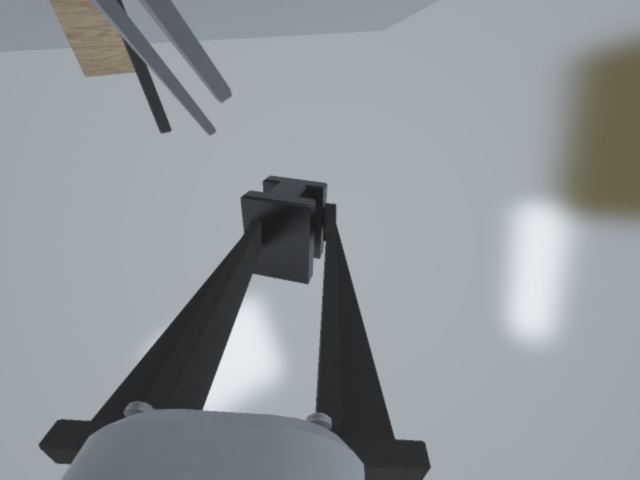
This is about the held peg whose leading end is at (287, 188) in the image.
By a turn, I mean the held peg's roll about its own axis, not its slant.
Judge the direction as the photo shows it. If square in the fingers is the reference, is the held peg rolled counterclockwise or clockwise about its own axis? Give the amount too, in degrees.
11.7 degrees clockwise
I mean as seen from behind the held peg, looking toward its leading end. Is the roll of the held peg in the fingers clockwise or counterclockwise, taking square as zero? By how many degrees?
11.7 degrees counterclockwise
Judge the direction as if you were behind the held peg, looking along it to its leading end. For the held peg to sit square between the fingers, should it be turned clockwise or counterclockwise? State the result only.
Clockwise
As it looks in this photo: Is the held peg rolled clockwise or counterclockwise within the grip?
Clockwise
